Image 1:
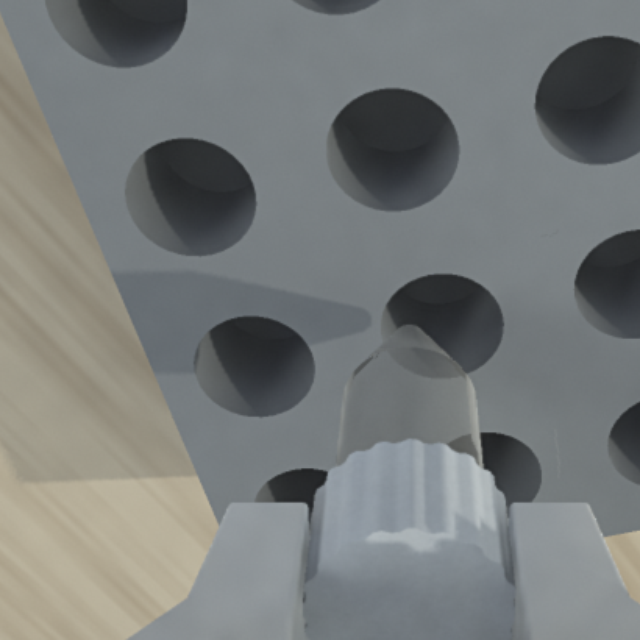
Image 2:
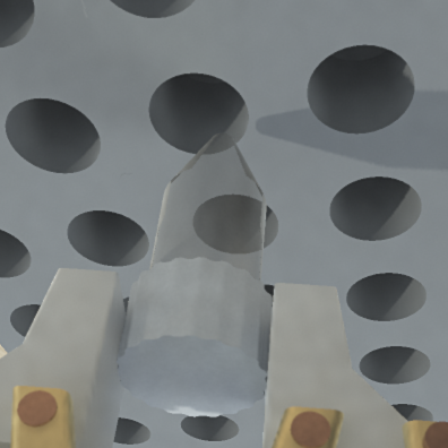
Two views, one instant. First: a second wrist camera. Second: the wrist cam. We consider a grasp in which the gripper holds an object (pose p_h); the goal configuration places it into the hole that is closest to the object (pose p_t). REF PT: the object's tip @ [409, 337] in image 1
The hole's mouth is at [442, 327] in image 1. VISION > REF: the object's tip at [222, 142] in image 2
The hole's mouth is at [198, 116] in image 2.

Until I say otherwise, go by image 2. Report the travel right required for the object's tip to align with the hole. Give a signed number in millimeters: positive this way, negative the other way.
-5.1

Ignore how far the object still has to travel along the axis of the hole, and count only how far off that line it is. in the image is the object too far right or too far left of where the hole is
too far right

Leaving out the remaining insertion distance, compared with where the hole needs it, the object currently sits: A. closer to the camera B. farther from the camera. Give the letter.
B

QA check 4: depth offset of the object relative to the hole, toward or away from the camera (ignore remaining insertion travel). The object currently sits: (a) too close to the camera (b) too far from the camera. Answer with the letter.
b

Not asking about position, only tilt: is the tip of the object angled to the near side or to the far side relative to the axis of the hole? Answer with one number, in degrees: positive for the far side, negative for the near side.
0

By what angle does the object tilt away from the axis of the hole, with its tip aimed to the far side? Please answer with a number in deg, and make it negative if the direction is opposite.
0
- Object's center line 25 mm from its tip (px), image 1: [409, 448]
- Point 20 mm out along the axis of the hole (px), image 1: [446, 408]
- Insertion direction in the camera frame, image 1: [0.00, -0.42, 0.91]
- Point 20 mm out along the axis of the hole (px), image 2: [186, 192]
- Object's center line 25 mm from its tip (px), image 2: [209, 245]
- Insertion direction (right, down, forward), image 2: [0.09, -0.81, 0.58]
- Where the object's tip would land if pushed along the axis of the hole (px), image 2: [225, 124]
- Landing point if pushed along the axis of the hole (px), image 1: [409, 318]
